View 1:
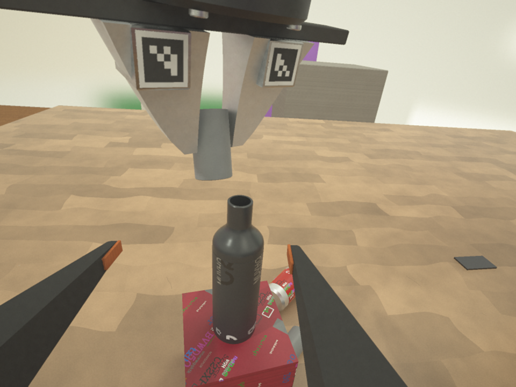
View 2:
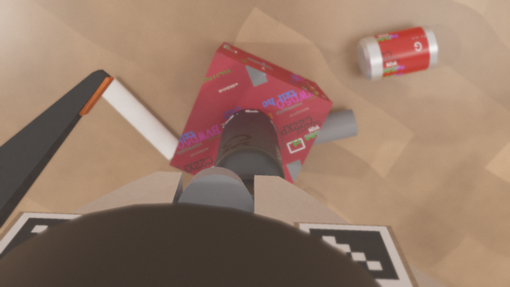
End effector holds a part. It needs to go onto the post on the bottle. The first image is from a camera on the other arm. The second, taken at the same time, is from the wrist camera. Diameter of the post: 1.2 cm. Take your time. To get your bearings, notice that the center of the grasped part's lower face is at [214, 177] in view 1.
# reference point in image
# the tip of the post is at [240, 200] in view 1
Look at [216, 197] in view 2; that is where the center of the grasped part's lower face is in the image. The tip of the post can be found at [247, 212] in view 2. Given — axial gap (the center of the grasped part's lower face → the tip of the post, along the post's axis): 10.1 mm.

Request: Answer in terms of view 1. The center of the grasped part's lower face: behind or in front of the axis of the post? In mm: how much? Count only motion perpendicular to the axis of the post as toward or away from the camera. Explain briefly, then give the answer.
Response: View 1: leading end at [214, 177], post at [240, 200]
View 2: leading end at [216, 197], post at [247, 212]
Let g be the gap along the axis, d the offset away from view 1's camera, and s the offset to the right in view 1
s ≈ -12.1 mm
In view 1 it looks 9.9 mm out along the axis: 0.87 g + 0.5 d + 0.03 s = 9.9
In view 2 it looks -3.9 mm out along the axis: 0.42 g - 0.76 d + 0.49 s = -3.9
Solving: g = 10.1 mm, d = 2.9 mm
So: behind, 2.9 mm
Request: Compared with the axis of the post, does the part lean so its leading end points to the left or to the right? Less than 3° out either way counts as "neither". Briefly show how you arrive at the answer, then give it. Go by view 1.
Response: Leading end at [214, 177]
20 mm back along its center line: [210, 131]
If it were straight, that would be at [213, 133]
The difference has a component of 4.4 px to the left
At about 2.4 px/mm, that's 4.4 / 2.4 = 1.8 mm
Its back end leans asin(1.8 / 20) = 5° that way, so its leading end points to the right
So: right
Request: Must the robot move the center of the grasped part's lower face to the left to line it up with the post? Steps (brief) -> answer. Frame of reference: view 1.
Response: Leading end at [214, 177], post at [240, 200]
Gap along the axis ≈ 10.1 mm
Pushed straight on, it lands at [214, 197]
Its miss has a component of 26.4 px to the left
Scale that way ≈ 2.18 px/mm
Offset = 26.4 / 2.18 = 12.1 mm
So: no
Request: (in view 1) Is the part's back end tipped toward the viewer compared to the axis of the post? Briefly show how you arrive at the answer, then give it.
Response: If it were straight, the part would be seen about 65° from end-on
It's seen about 81° from end-on
Its back end leans 81 - 65 = 16° away from the viewer, so its leading end points toward the viewer
So: no
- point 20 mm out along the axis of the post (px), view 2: [246, 246]
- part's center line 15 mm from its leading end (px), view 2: [216, 205]
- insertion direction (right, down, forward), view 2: [-0.01, -0.29, 0.96]
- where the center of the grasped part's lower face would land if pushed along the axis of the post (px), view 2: [218, 183]
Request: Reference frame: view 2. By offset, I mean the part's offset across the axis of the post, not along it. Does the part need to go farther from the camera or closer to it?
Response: Farther from the camera, by 8.3 mm.
